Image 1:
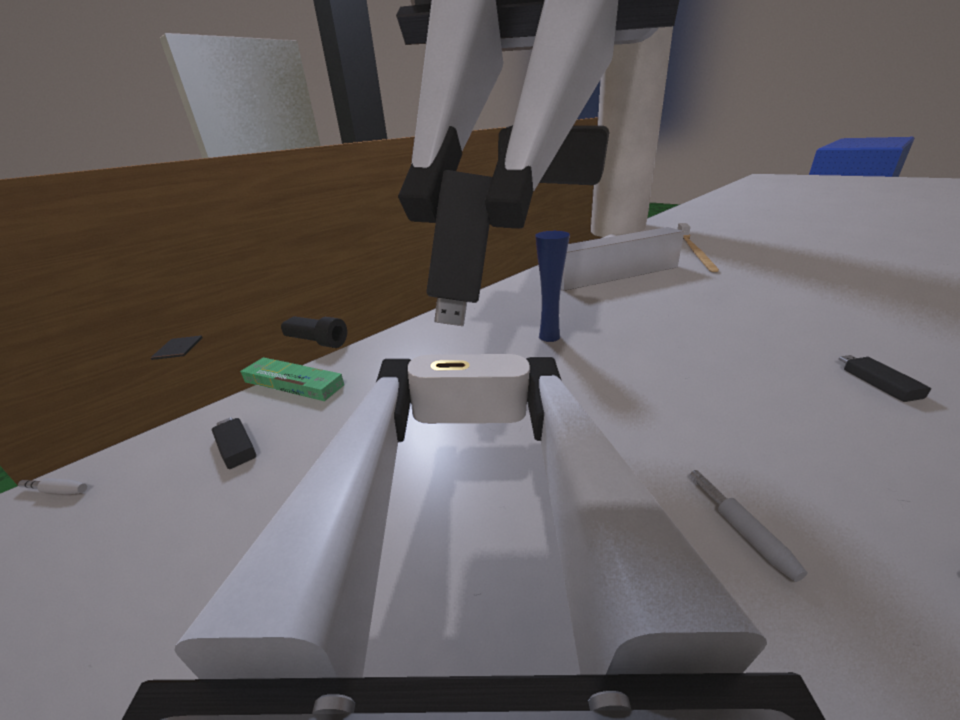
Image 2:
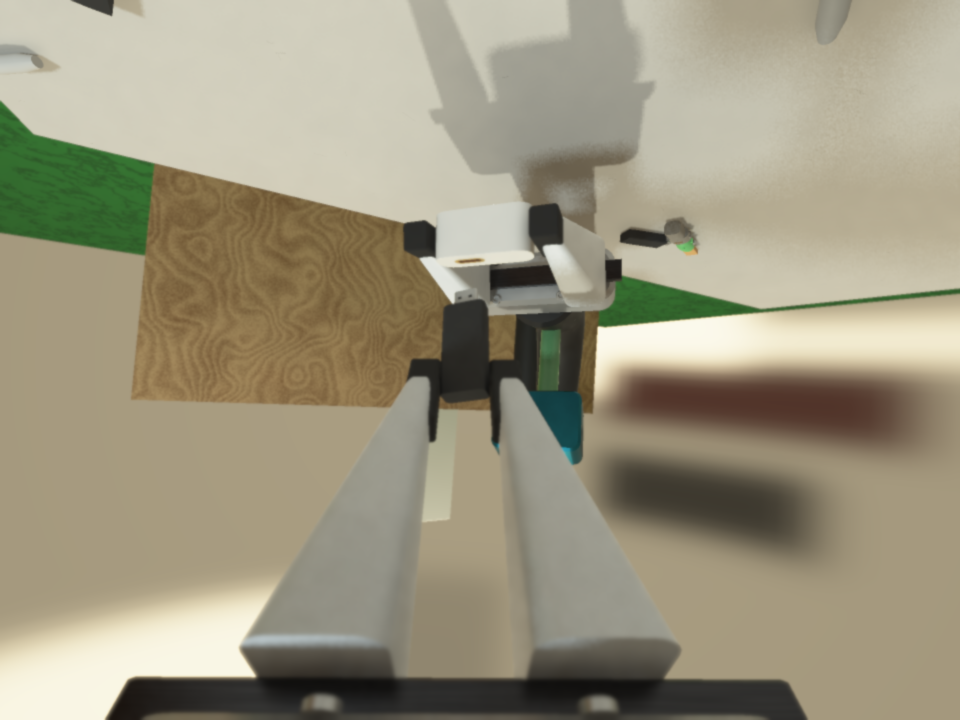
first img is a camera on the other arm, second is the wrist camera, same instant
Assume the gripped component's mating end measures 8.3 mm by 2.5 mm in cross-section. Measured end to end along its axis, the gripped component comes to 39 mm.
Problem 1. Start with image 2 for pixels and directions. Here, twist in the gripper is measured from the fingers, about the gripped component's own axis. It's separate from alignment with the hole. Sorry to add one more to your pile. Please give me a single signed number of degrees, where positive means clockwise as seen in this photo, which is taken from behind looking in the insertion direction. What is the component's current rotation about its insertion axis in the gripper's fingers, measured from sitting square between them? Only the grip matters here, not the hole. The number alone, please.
-18
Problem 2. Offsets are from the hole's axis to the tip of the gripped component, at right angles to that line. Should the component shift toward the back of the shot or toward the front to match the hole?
Toward the back
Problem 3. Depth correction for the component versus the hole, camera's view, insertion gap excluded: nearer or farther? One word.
farther
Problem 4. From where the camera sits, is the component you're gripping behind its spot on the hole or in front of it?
In front
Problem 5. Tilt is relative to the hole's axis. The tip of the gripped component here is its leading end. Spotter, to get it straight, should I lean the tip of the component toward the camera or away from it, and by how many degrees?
Toward the camera, 28°
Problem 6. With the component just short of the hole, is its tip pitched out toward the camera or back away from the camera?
Back away from the camera
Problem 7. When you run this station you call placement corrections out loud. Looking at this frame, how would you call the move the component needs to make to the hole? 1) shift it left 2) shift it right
2
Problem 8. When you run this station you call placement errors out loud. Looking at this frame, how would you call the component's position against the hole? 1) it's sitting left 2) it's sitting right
1
